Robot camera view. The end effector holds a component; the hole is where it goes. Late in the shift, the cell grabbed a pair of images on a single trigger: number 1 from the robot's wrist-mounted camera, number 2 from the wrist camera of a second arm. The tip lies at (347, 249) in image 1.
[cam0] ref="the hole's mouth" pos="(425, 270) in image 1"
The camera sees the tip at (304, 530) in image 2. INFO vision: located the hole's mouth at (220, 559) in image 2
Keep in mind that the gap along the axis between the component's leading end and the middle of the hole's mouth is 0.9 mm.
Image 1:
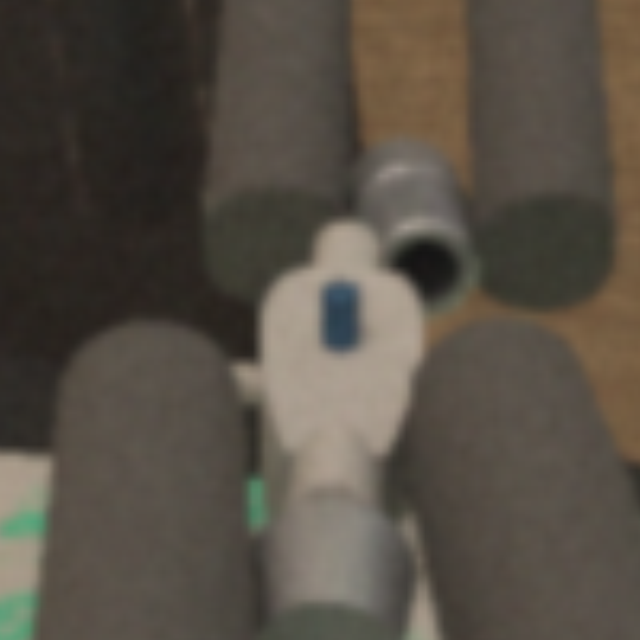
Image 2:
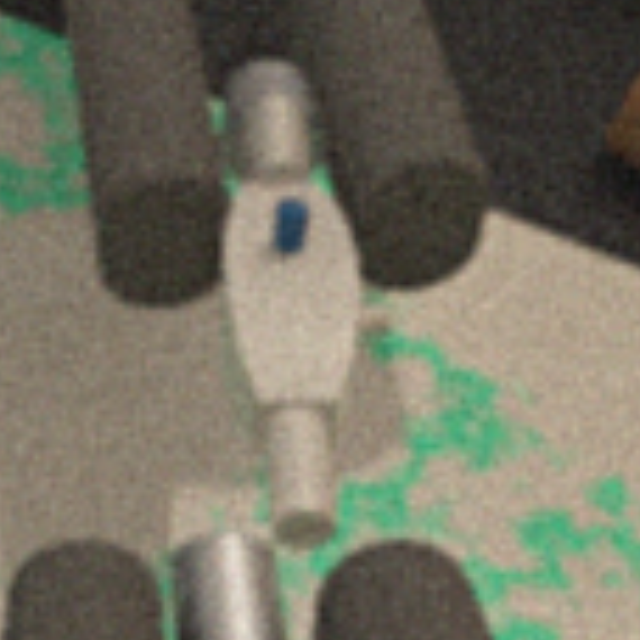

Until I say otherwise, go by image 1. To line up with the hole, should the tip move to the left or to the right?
Right
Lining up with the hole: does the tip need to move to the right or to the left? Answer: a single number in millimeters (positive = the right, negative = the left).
7
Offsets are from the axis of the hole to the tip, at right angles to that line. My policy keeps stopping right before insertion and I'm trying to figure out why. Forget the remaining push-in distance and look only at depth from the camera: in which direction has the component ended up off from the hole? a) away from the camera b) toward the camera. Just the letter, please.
b
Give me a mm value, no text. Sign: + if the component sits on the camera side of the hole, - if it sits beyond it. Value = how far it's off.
4
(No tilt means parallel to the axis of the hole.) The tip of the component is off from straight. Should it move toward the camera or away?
away
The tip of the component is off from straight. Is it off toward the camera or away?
toward
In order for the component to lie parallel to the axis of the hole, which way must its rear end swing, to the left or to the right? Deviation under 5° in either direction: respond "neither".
Right
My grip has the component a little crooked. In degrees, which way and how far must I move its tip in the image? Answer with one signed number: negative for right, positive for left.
6°
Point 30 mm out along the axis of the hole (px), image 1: (462, 396)
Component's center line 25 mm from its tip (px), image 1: (340, 379)
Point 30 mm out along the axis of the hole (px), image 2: (187, 298)
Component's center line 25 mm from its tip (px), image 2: (287, 328)
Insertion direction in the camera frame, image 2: [0.07, 0.80, -0.60]
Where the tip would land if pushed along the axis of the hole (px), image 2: (306, 539)
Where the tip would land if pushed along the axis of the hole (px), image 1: (346, 246)
